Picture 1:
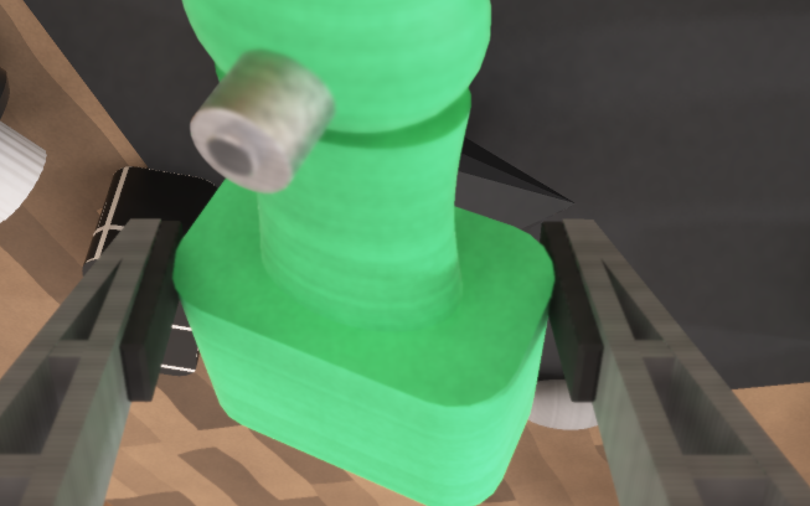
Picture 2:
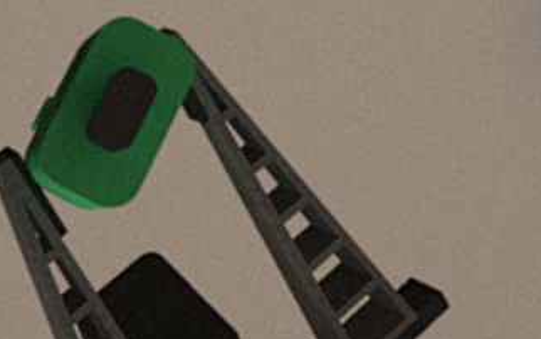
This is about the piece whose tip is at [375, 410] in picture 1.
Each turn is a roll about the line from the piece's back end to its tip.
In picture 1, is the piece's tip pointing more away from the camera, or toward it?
Away
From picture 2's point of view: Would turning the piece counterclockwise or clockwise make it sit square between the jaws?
Clockwise
